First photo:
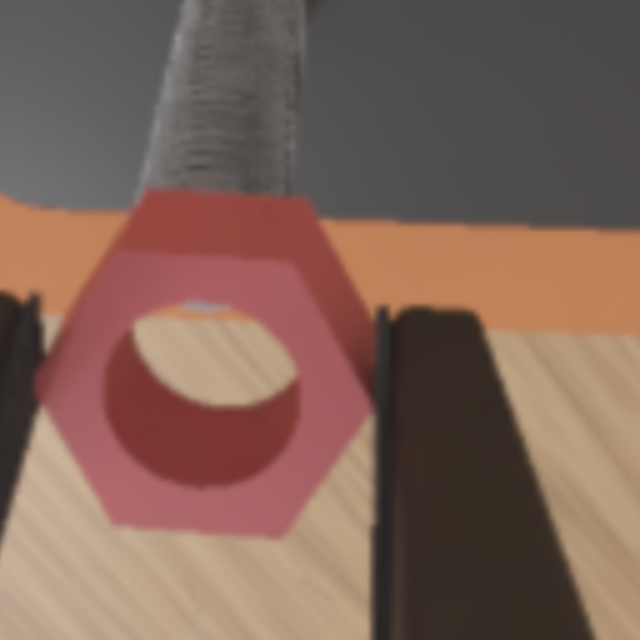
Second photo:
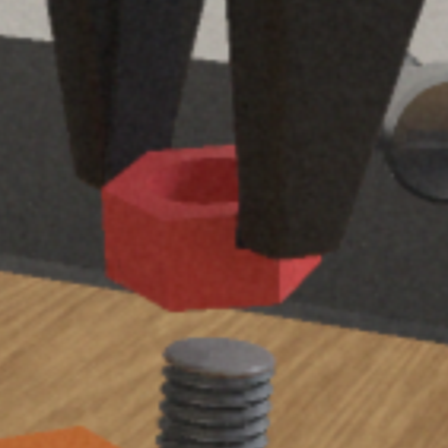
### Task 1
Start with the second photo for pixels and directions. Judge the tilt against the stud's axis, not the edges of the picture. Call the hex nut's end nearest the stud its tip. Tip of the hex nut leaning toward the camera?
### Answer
No

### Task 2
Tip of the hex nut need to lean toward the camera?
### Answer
Yes

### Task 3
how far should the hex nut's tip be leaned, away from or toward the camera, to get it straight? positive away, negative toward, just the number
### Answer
-9°

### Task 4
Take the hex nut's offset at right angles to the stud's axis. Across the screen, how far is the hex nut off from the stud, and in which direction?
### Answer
1 mm to the left

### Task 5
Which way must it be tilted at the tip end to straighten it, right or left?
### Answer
left

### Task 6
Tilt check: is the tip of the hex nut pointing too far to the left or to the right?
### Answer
right

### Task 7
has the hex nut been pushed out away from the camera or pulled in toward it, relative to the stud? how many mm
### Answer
pushed out away from the camera, 2 mm

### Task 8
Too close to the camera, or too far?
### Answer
Too far.

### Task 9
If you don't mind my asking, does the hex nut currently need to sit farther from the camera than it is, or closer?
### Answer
closer
